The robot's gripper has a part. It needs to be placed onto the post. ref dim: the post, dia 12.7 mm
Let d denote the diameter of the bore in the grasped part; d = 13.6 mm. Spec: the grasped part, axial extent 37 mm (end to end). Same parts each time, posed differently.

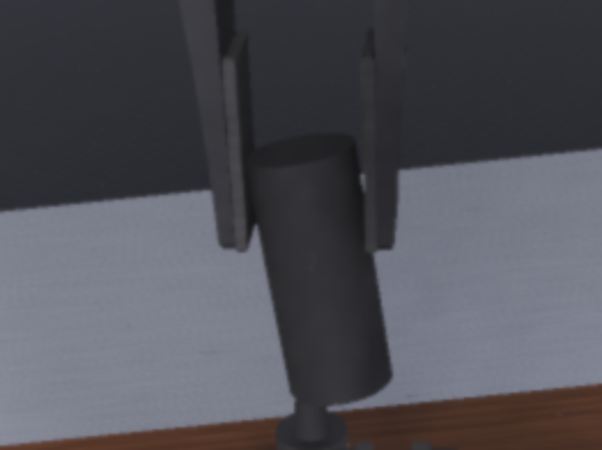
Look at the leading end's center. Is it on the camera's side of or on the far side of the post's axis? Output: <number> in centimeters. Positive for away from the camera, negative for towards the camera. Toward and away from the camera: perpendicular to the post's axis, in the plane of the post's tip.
-0.36
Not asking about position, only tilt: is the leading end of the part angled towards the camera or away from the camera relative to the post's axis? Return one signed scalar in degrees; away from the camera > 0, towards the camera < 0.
-9
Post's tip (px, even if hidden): (309, 381)

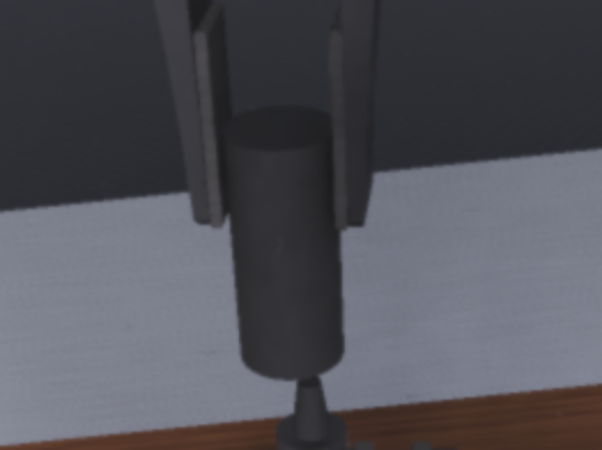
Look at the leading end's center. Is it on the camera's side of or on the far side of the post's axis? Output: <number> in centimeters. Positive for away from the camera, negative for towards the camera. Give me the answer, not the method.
-0.04
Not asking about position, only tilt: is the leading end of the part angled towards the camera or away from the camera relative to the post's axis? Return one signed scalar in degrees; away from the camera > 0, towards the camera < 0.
0
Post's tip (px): (309, 381)

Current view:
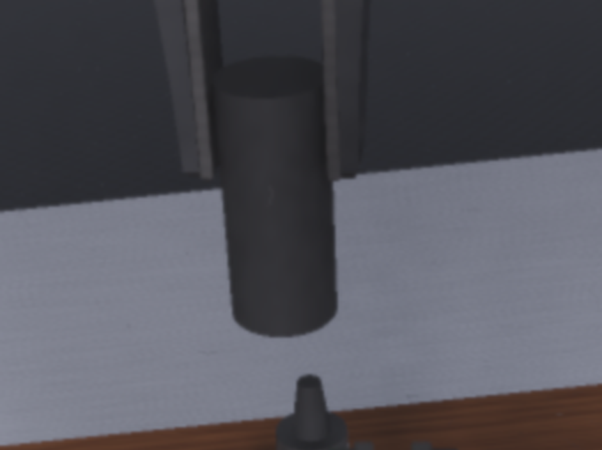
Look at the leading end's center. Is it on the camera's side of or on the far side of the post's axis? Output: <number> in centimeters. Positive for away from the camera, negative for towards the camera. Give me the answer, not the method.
0.05
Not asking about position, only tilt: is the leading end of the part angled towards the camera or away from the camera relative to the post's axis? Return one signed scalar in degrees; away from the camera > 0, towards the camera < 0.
0
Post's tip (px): (309, 381)

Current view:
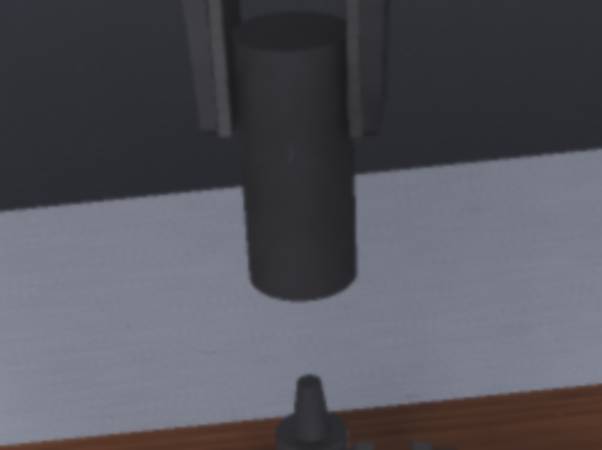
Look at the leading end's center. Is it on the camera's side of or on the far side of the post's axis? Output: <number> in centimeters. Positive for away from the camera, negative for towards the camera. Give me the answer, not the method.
-0.04
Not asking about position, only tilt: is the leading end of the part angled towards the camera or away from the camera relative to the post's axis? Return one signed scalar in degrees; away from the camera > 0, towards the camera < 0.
0
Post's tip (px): (309, 381)

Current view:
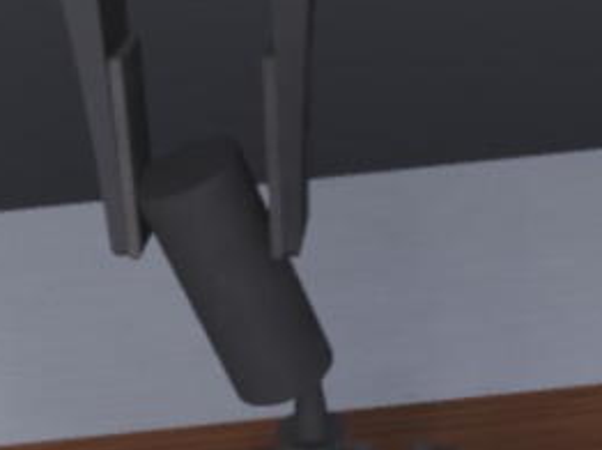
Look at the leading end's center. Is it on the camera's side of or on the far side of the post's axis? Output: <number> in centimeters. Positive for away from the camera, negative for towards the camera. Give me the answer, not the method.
-0.37
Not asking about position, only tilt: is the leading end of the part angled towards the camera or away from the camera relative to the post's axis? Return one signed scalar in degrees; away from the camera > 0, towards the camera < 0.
0
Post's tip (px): (309, 381)
